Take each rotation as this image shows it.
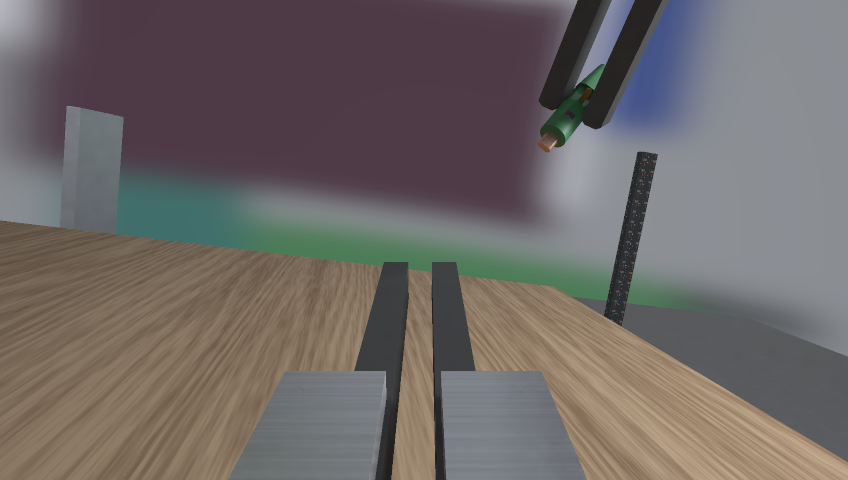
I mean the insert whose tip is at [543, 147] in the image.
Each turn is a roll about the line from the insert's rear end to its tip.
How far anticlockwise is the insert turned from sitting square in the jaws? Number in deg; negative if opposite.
-18
